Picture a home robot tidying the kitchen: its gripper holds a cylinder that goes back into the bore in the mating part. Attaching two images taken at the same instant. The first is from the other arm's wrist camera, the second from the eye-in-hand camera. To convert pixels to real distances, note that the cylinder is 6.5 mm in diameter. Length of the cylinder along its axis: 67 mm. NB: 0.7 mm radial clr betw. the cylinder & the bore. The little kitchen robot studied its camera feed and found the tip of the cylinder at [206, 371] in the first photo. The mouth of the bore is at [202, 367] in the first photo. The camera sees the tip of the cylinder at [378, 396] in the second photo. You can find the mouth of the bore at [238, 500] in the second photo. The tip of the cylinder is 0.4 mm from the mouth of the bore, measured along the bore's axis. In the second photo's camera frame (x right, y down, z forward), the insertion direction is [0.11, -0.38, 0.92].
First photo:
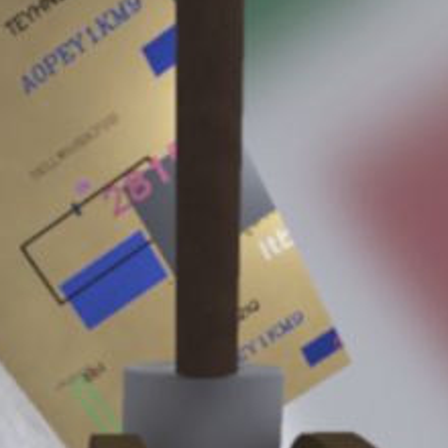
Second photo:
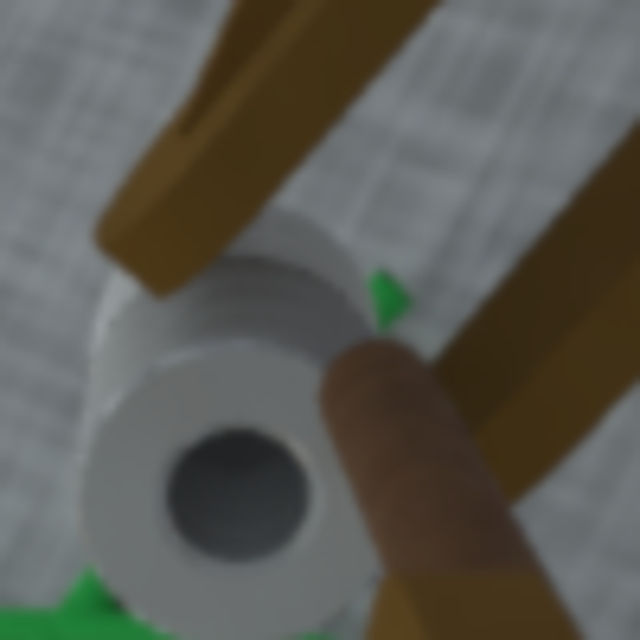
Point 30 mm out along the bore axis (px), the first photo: [211, 95]
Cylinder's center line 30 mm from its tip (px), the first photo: [209, 67]
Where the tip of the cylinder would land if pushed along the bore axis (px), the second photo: [377, 394]
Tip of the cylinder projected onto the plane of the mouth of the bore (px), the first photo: [206, 375]

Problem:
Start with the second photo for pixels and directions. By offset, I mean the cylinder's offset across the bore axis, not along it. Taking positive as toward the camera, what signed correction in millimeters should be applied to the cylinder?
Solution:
-5.5 mm

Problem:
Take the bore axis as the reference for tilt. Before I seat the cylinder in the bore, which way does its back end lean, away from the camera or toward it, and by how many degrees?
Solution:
Toward the camera, by 2 degrees.

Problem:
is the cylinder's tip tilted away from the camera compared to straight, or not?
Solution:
yes

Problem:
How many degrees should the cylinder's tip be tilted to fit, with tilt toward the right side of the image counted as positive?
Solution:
5°

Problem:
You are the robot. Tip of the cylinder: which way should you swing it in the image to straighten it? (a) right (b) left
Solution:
a

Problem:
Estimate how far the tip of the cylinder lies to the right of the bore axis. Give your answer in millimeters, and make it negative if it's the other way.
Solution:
8.0

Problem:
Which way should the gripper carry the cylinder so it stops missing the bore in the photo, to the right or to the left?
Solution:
It should carry it to the left.

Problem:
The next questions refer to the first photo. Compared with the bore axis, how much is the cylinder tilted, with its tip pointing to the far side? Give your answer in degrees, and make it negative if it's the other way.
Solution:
5

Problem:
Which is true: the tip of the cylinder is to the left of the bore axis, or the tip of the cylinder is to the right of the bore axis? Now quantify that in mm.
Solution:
Right, 0.4 mm
